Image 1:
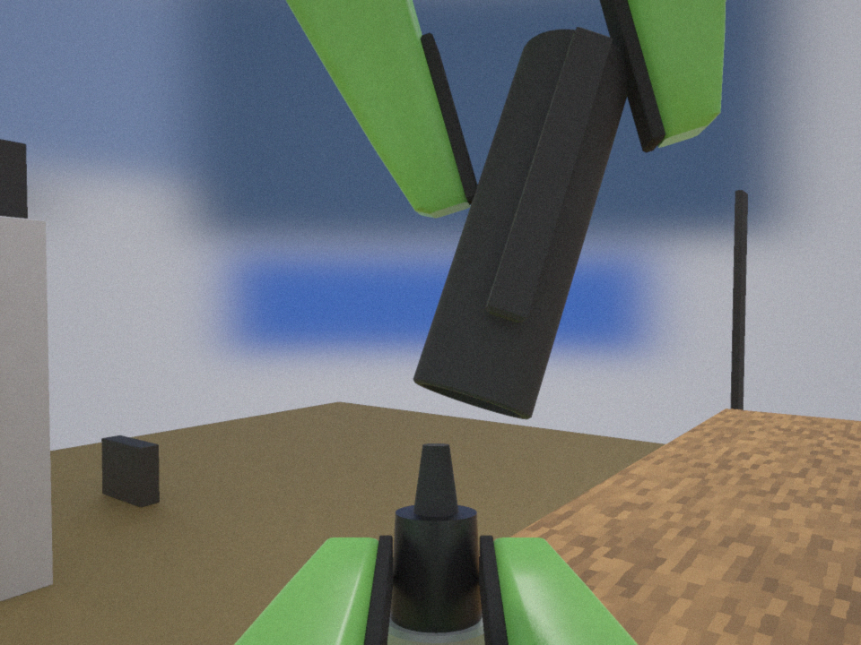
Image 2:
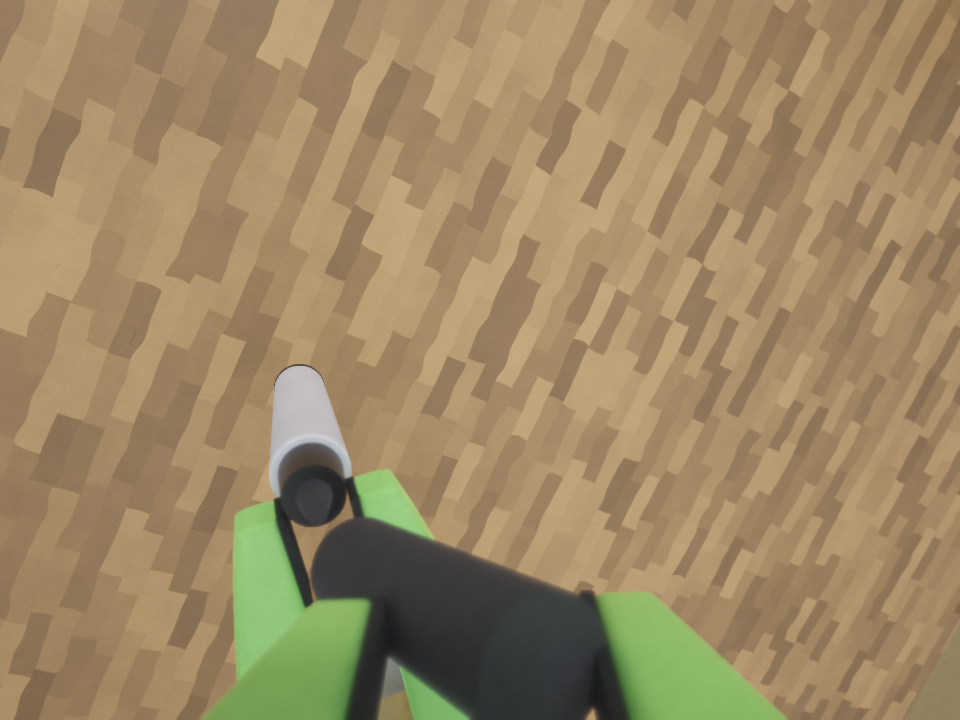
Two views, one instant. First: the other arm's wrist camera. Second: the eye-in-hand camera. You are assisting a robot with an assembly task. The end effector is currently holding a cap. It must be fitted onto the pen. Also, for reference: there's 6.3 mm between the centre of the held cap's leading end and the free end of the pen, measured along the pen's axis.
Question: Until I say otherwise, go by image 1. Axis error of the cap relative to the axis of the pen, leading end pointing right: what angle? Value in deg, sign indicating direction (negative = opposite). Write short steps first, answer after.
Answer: Leading end at (470, 400)
30 mm back along its center line: (538, 185)
If it were straight, that would be at (469, 167)
The difference has a component of 70.6 px right
At about 7.65 px/mm, that's 70.6 / 7.65 = 9.2 mm
Its rear end leans asin(9.2 / 30) = 18° that way, so its leading end points left
=> -18
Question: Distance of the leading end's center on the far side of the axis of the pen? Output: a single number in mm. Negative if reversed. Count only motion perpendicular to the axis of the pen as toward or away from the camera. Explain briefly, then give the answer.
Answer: Image 1: leading end at (470, 400), pen at (436, 444)
Image 2: leading end at (359, 566), pen at (316, 514)
Let g be the gap along the axis, d the offset away from image 1's camera, and s the offset to the right in image 1
s ≈ 4.6 mm
In image 1 it looks 5.4 mm out along the axis: 0.99 g + 0.1 d = 5.4
In image 2 it looks 9.1 mm out along the axis: 0.34 g - 0.94 d - 0.09 s = 9.1
Solving: g = 6.2 mm, d = -7.9 mm
=> -7.9
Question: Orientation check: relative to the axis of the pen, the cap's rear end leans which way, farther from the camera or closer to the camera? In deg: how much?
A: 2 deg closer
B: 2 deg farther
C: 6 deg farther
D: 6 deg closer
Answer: C
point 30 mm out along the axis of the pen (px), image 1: (436, 229)
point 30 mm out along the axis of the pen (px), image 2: (328, 599)
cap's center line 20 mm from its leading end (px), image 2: (417, 598)
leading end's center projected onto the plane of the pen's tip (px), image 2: (355, 550)
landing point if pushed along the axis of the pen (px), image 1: (471, 451)
